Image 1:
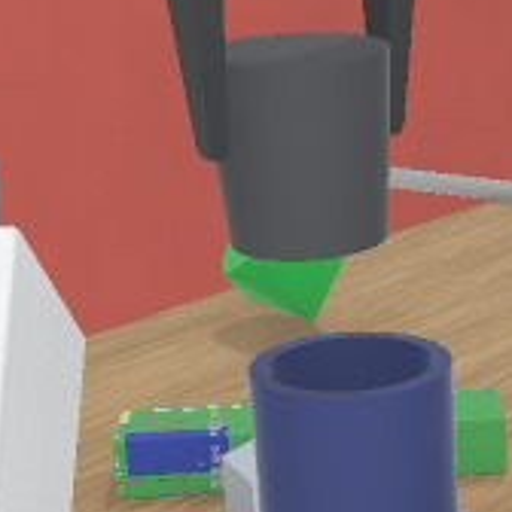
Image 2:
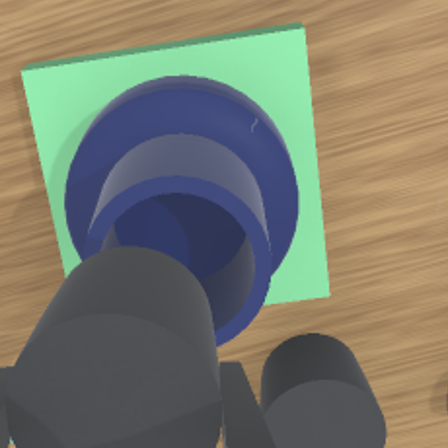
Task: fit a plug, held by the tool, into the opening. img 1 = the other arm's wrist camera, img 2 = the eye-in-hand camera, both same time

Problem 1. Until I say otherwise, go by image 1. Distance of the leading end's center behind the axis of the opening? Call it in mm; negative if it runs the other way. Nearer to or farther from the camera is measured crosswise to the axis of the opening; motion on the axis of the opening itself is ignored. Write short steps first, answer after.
Image 1: leading end at [309, 238], opening at [350, 363]
Image 2: leading end at [132, 321], opening at [176, 269]
Let g be the gap along the axis, d the offset away from image 1's camera, and s the offset to the right in image 1
s ≈ -5.7 mm
In image 1 it looks 21.7 mm out along the axis: 0.95 g + 0.32 d = 21.7
In image 2 it looks 9.3 mm out along the axis: 0.35 g - 0.85 d + 0.41 s = 9.3
Solving: g = 24.1 mm, d = -3.8 mm
So: -3.8
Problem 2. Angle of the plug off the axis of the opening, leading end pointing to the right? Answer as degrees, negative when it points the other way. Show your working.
Leading end at [309, 238]
30 mm back along its center line: [295, 61]
If it were straight, that would be at [297, 60]
The difference has a component of 1.8 px to the left
At about 6.16 px/mm, that's 1.8 / 6.16 = 0.3 mm
Its back end leans asin(0.3 / 30) = 1° that way, so its leading end points to the right
So: 1
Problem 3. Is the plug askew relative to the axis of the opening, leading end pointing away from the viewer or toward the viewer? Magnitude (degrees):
2° away
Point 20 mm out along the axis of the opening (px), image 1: [343, 254]
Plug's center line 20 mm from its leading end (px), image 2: [121, 375]
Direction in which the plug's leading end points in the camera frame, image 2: [0.03, -0.47, 0.88]
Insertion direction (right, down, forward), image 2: [0.01, -0.45, 0.89]
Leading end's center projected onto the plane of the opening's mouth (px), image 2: [141, 271]
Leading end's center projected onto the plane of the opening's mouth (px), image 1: [318, 372]
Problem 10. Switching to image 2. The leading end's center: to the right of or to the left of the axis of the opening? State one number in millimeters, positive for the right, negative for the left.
-6.7
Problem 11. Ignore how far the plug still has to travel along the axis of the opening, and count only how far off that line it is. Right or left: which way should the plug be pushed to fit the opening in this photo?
It should be pushed to the right.
